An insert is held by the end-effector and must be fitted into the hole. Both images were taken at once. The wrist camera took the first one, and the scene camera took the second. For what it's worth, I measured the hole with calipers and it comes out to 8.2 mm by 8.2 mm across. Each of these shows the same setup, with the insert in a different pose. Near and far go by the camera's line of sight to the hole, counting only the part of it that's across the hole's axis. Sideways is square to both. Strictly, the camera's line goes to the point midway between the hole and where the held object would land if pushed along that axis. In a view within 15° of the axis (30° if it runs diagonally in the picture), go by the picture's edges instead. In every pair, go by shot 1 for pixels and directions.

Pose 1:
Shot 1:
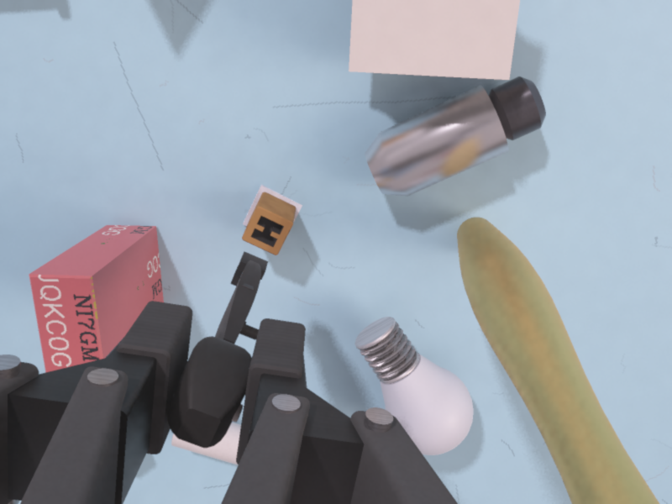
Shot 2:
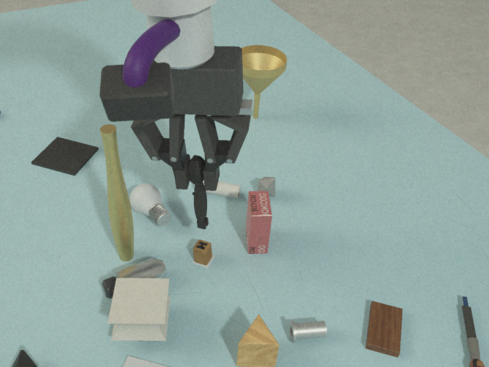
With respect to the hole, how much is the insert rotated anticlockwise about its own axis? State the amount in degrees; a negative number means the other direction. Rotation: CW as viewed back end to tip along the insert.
2
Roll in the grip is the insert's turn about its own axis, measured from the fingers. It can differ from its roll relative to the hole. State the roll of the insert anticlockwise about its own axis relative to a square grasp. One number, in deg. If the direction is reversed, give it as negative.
-15
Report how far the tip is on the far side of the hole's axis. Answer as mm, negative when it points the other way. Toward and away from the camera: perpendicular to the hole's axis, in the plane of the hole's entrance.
4.7
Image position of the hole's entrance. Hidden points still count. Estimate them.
(267, 231)
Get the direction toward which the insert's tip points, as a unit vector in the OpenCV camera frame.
[-0.01, -0.35, 0.93]
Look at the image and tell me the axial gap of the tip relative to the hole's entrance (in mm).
20.5

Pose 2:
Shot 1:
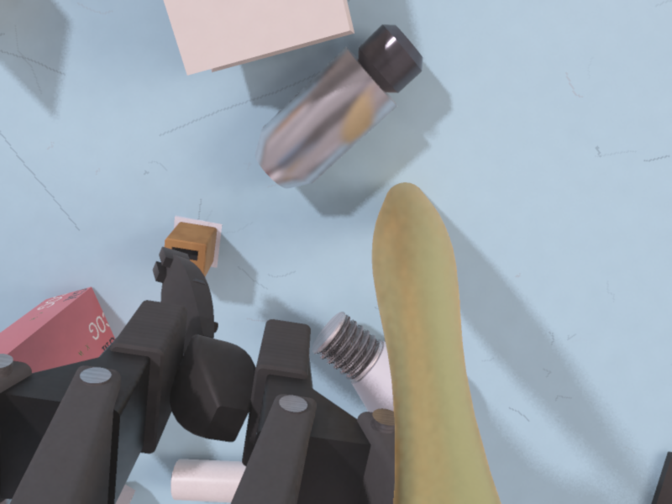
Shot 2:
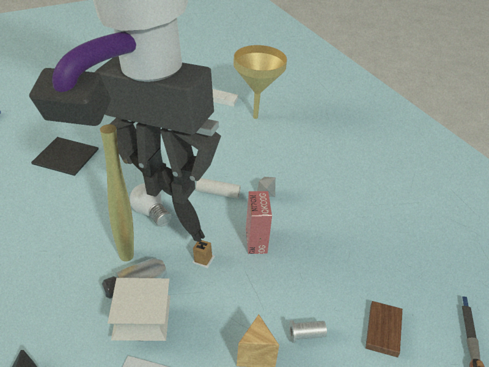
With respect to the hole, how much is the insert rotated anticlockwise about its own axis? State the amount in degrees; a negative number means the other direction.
-17
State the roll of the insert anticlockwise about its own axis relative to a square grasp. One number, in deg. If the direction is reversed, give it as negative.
-17
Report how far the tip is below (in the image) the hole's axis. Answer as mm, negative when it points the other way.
-4.8
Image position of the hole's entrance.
(184, 261)
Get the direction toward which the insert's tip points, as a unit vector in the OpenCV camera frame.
[-0.37, -0.37, 0.85]
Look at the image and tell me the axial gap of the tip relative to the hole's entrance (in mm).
13.4

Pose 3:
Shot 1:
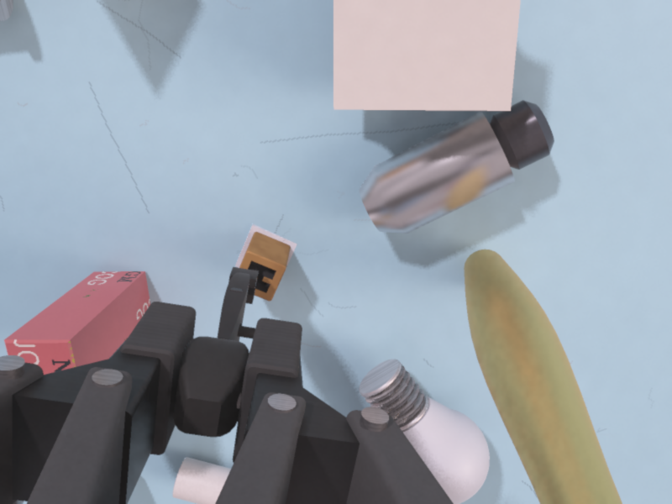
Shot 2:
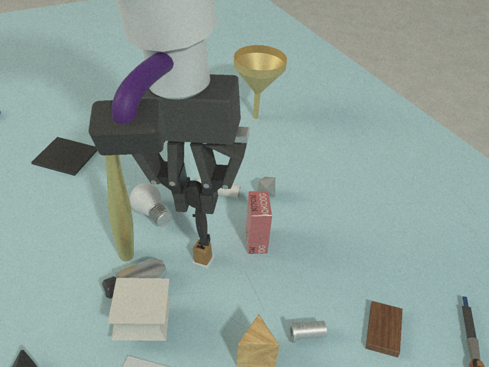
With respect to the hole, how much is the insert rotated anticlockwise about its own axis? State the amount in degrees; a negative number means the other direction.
13
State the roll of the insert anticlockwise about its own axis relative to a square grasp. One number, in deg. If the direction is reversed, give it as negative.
-1
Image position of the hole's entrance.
(258, 277)
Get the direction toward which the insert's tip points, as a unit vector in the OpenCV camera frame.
[-0.05, -0.27, 0.96]
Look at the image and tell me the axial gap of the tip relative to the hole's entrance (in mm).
4.0

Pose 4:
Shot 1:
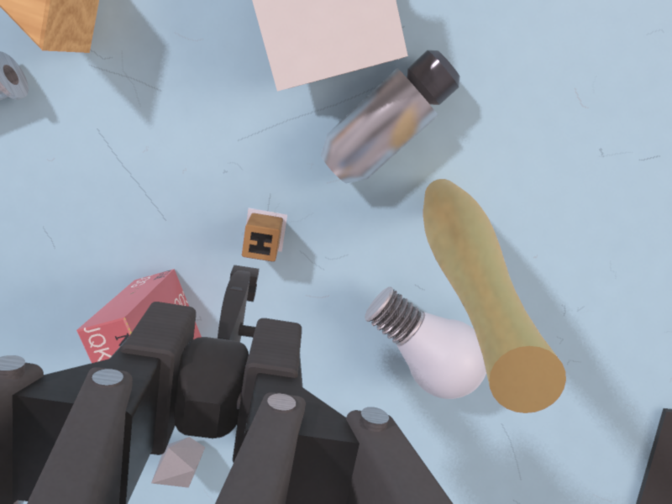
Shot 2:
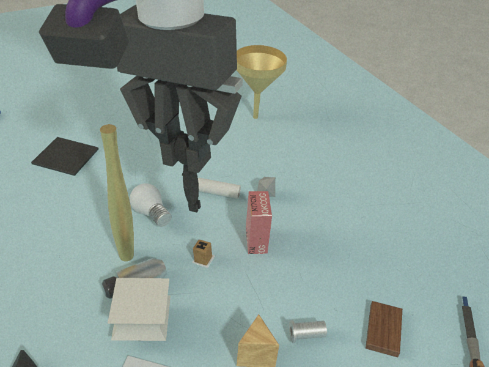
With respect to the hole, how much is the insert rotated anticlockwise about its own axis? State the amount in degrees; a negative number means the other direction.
0
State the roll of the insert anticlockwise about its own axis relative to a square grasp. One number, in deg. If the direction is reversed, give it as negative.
0
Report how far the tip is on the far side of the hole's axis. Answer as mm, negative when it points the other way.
-4.3
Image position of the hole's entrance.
(260, 243)
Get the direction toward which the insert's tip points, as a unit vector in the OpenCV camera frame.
[-0.04, -0.29, 0.96]
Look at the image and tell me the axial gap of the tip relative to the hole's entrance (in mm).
48.6

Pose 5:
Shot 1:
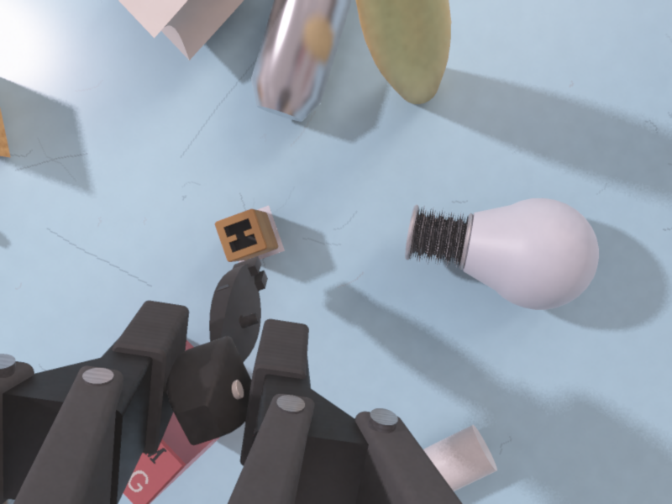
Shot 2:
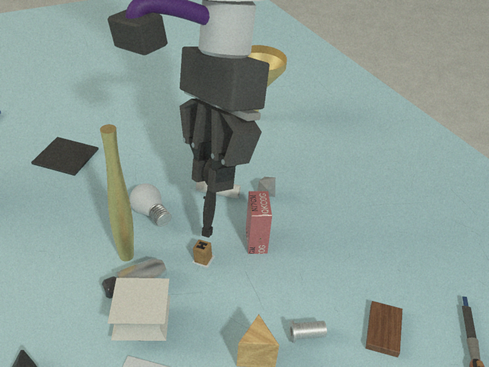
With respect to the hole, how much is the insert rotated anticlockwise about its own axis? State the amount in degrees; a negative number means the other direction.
0
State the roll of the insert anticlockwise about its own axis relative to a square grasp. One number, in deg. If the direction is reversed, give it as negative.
30
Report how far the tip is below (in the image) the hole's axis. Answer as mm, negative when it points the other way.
10.5
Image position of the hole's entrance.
(240, 235)
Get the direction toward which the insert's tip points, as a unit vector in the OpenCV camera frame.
[-0.01, -0.33, 0.94]
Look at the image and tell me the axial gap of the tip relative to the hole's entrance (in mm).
2.5
